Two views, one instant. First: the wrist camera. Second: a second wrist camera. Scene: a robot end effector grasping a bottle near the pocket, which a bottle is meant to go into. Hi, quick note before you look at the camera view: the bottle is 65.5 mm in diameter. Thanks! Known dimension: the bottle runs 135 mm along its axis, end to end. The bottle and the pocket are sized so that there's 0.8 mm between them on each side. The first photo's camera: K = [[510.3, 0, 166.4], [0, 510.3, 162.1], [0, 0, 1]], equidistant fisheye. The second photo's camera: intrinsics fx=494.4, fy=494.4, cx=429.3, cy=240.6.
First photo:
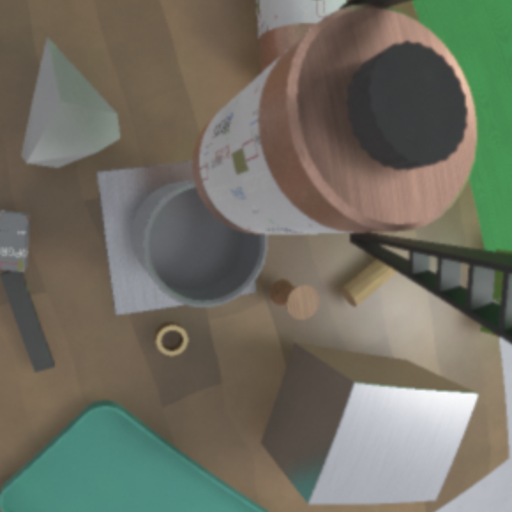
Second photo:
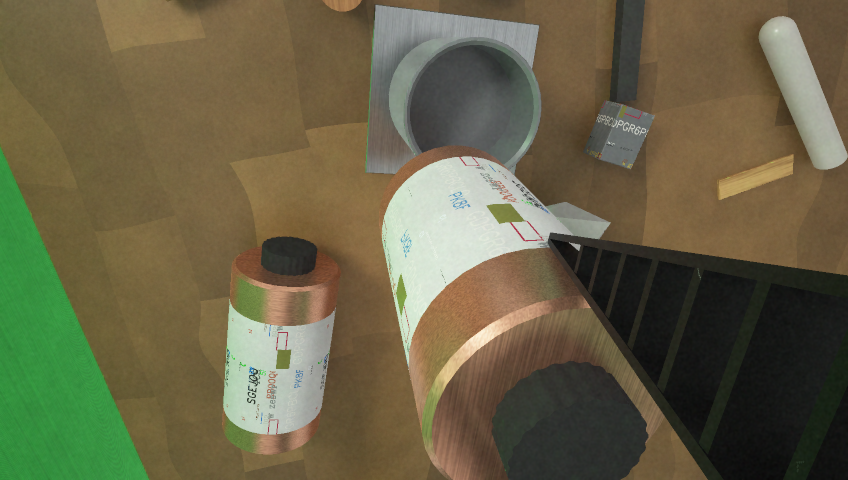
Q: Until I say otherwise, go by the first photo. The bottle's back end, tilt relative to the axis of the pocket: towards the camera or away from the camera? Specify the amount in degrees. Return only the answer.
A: towards, 1 degree

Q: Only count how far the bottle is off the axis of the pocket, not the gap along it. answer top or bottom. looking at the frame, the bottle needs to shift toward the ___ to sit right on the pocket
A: bottom

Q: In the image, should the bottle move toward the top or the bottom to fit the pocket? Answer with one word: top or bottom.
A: bottom

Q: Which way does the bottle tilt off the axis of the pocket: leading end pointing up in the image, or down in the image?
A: down

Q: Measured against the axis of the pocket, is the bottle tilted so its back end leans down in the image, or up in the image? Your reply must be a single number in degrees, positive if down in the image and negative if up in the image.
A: -4

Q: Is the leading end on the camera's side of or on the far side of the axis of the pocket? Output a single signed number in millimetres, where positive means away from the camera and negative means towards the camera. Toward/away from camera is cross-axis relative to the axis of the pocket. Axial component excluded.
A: 9

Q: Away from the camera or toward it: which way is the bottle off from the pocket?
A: away
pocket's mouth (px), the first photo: [207, 244]
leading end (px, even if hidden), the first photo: [255, 167]
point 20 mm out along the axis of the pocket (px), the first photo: [216, 248]
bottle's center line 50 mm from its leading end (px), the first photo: [295, 151]
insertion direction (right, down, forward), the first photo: [-0.16, 0.06, 0.99]
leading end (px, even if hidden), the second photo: [449, 214]
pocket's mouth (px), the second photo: [474, 114]
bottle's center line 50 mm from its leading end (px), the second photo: [478, 267]
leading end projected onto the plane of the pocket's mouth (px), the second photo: [431, 187]
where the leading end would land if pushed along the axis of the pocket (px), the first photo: [230, 170]
